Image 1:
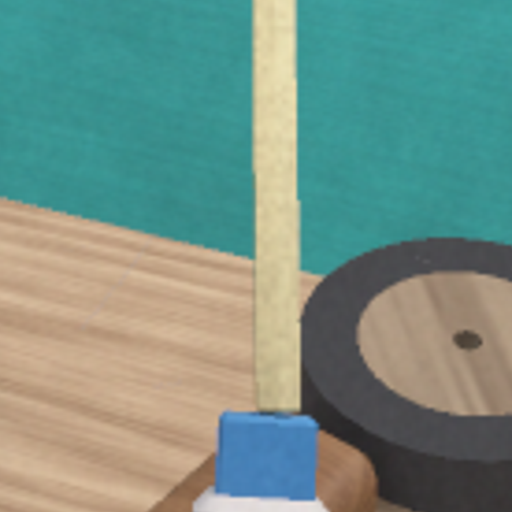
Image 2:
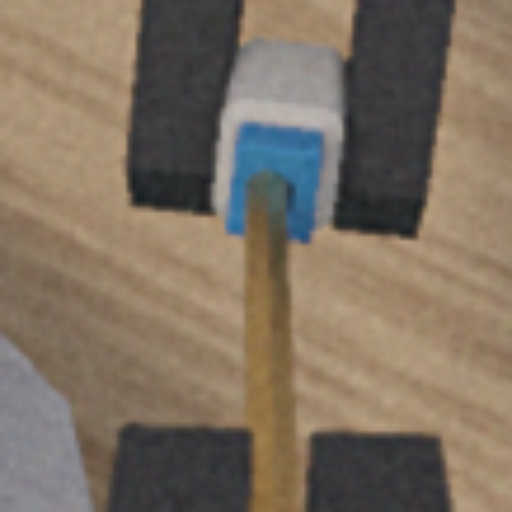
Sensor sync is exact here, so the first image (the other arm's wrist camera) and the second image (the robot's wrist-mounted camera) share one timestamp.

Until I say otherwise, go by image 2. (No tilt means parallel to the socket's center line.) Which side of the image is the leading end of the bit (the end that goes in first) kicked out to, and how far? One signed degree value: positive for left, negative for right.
4°

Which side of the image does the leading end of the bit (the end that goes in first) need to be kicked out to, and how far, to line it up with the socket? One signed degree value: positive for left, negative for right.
-4°

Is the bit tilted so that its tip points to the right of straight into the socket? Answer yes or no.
no

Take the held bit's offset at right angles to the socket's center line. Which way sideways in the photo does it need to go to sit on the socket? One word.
right
